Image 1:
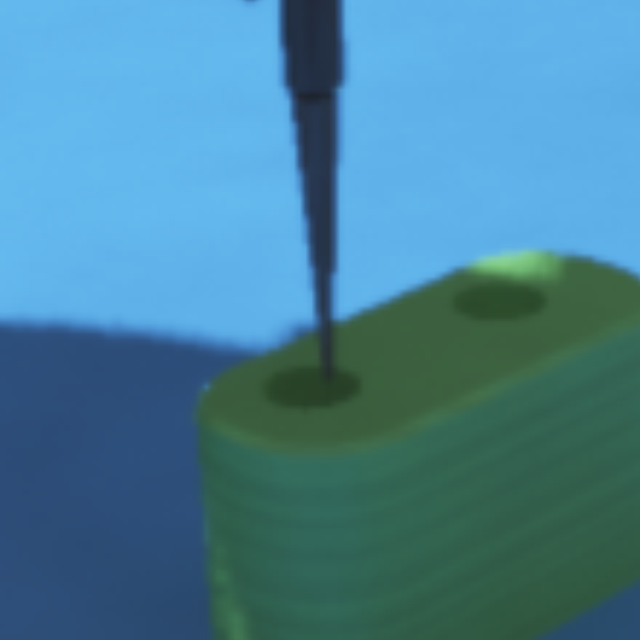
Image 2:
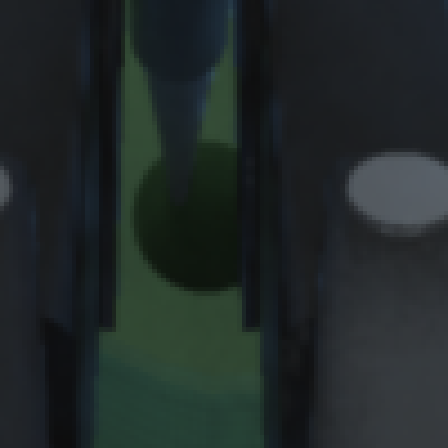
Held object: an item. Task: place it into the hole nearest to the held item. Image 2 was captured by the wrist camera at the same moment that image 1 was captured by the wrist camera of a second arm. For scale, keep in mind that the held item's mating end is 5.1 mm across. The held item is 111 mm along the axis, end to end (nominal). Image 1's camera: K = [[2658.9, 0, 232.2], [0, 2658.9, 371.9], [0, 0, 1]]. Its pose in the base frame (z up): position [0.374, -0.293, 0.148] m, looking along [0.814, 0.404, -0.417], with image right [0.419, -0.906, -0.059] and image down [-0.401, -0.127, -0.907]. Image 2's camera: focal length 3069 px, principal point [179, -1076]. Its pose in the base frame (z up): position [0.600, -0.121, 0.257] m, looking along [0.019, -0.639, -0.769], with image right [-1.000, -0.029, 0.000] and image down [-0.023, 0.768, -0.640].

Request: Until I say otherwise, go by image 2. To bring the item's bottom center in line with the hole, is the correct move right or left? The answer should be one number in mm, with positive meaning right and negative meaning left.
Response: 1.9
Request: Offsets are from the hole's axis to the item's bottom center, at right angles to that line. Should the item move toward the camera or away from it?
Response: toward
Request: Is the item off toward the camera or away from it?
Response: away
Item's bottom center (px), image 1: [328, 379]
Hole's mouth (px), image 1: [310, 386]
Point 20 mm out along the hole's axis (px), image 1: [301, 205]
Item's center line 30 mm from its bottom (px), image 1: [315, 103]
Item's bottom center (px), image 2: [178, 197]
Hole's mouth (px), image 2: [206, 215]
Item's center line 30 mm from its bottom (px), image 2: [178, 44]
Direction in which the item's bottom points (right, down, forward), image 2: [0.00, 0.64, 0.77]
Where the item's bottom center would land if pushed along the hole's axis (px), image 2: [178, 198]
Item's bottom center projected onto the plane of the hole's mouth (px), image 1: [328, 380]
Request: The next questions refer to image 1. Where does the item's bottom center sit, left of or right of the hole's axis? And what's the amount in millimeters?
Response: Right, 1.8 mm
